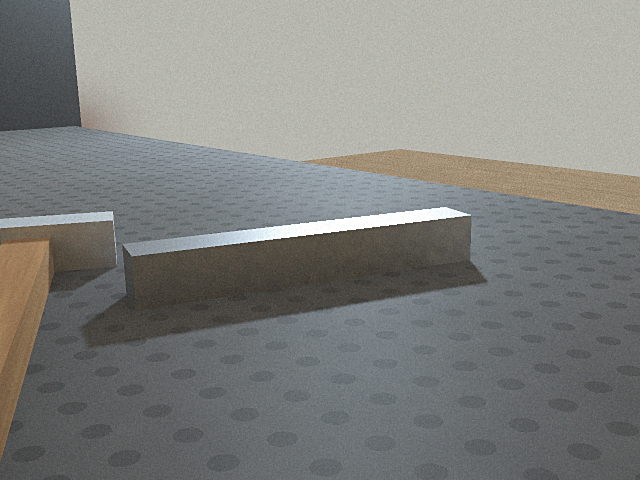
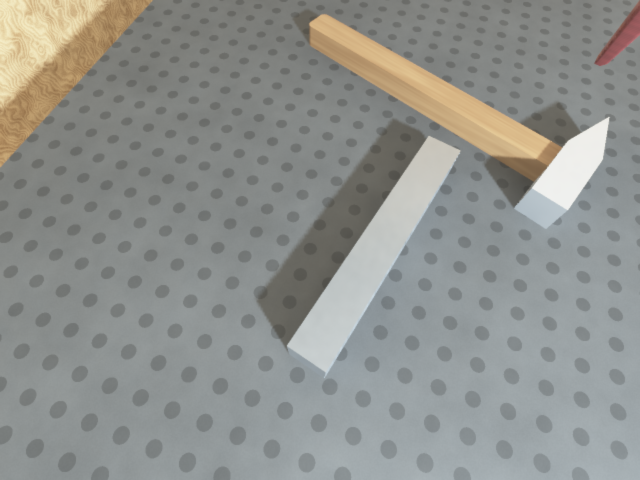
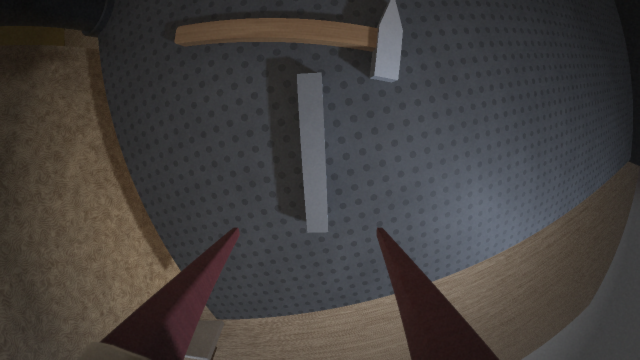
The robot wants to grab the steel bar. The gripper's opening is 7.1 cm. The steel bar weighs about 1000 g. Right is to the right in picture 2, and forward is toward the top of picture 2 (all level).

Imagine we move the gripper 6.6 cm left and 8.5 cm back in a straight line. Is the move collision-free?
Yes.
